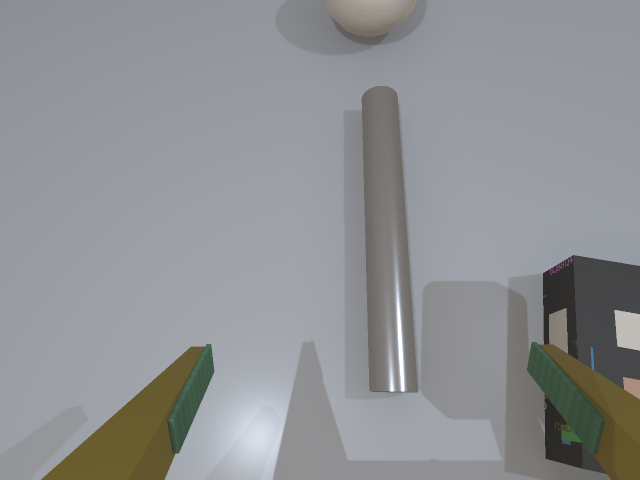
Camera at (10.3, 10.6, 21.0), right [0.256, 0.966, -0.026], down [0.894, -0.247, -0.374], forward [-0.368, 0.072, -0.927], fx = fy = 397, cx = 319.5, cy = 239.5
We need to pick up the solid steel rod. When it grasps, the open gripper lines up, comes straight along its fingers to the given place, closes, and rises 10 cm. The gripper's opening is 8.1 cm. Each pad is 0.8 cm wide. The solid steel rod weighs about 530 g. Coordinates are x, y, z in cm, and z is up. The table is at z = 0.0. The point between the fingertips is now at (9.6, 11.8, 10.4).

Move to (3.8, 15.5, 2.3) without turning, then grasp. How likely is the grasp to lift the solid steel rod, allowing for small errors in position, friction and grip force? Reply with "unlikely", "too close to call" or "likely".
unlikely

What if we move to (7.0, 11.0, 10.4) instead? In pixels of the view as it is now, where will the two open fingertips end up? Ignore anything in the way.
(168, 273) and (457, 270)

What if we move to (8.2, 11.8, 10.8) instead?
(200, 302) and (511, 300)

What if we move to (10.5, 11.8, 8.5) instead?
(235, 394) and (512, 393)

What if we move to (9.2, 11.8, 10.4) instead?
(210, 342) and (521, 341)
